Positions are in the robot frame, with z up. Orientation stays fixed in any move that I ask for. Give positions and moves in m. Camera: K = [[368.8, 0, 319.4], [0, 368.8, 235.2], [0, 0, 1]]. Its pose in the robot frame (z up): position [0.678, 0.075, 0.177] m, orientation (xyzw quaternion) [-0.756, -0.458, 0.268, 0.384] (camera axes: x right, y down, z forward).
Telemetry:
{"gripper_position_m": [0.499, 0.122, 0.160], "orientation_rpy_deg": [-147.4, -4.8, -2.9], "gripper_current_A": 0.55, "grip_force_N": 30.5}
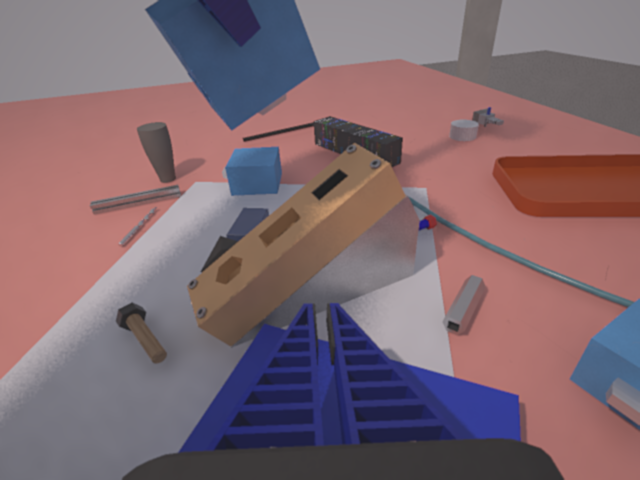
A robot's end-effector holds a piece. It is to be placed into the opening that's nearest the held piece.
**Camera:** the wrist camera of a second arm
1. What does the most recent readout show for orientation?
[-147.4, -4.8, -2.9]

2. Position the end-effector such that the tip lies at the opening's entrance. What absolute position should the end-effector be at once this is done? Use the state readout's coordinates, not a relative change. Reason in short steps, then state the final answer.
Now at [0.499, 0.122, 0.160]
Move by [0.006, 0.028, -0.049]
x: 0.499 + 0.006 = 0.505
y: 0.122 + 0.028 = 0.150
z: 0.160 - 0.049 = 0.111
Answer: [0.505, 0.150, 0.111]
